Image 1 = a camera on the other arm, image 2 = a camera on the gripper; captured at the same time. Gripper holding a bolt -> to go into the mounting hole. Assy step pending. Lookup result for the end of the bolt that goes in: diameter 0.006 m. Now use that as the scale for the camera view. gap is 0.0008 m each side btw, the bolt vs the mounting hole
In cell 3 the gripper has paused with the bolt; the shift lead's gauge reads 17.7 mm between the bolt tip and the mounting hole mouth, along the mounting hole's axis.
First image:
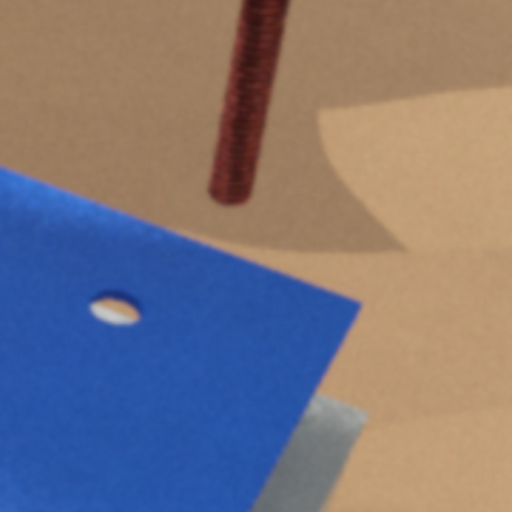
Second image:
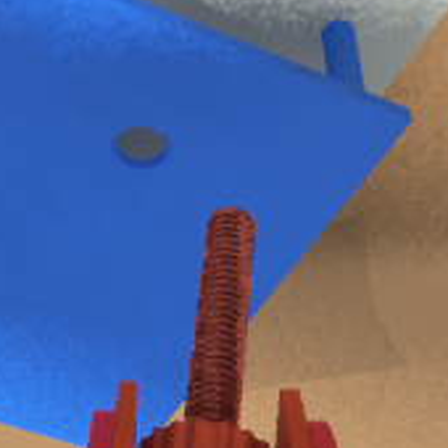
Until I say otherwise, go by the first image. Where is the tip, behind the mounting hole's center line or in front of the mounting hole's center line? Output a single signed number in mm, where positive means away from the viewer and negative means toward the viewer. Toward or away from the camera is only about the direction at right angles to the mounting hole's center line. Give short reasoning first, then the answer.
The first image: tip at (229, 194), mounting hole at (117, 303)
The second image: tip at (232, 223), mounting hole at (140, 150)
Let g be the gap along the axis, d the offset away from the first image's camera, and s the offset to the right in the first image
s ≈ 10.9 mm
In the first image it looks 17.6 mm out along the axis: 0.78 g + 0.62 d - 0.02 s = 17.6
In the second image it looks 8.1 mm out along the axis: 0.65 g - 0.75 d + 0.12 s = 8.1
Solving: g = 17.8 mm, d = 6.4 mm
=> 6.4
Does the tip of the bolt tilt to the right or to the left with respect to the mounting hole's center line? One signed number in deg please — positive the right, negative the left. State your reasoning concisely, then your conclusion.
Tip at (229, 194)
20 mm back along its center line: (254, 64)
If it were straight, that would be at (268, 65)
The difference has a component of 14.0 px to the left
At about 8.03 px/mm, that's 14.0 / 8.03 = 1.7 mm
Its tail end leans asin(1.7 / 20) = 5° that way, so its tip points to the right
=> 5
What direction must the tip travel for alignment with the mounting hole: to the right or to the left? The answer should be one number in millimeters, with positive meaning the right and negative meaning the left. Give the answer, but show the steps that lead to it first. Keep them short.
Tip at (229, 194), mounting hole at (117, 303)
Gap along the axis ≈ 17.7 mm
Pushed straight in, it lands at (199, 295)
Its miss has a component of 77.1 px to the right
Scale that way ≈ 7.06 px/mm
Offset = 77.1 / 7.06 = 10.9 mm
=> -10.9
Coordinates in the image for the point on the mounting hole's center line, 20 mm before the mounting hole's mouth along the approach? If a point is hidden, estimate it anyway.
(146, 188)
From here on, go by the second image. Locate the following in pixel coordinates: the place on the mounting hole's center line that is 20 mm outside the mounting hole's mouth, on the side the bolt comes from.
(133, 255)
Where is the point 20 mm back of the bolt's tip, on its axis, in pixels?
(218, 349)
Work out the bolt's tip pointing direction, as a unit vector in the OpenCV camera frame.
[0.14, -0.68, 0.72]
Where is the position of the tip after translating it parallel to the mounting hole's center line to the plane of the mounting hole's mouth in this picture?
(229, 131)
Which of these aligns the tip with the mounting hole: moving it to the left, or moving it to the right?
Left
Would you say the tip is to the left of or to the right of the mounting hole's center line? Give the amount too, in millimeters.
12.0 mm right
